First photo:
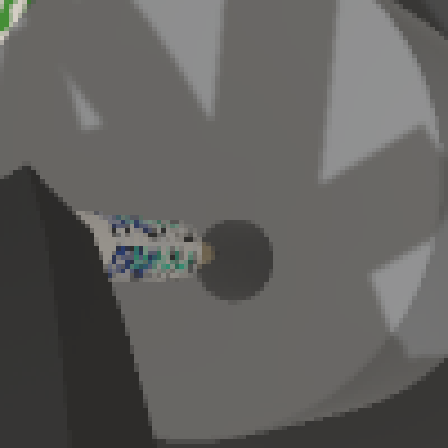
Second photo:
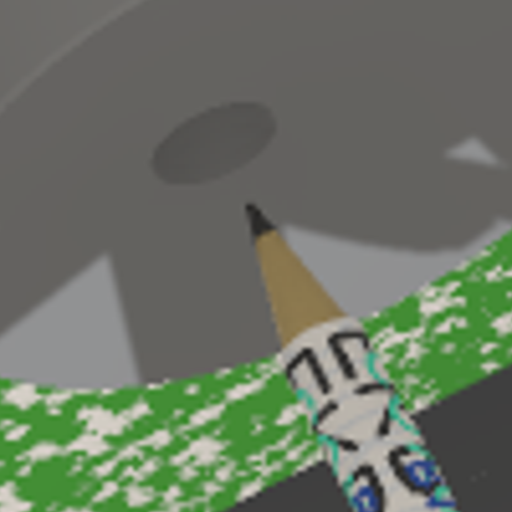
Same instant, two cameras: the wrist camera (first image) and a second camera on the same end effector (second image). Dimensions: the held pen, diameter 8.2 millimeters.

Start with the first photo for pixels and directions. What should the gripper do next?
It's lined up and straight, so guide it straight in.
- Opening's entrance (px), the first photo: [234, 260]
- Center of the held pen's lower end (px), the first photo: [215, 254]
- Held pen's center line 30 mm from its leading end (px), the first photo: [129, 248]
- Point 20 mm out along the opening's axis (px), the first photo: [183, 256]
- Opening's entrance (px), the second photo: [214, 144]
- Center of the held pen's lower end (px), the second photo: [249, 205]
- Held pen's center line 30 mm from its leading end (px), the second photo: [390, 478]
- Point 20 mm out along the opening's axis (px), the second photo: [304, 321]
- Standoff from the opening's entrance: 6.8 mm
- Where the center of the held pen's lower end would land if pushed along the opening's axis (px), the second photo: [219, 146]
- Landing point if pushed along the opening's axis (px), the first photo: [232, 255]
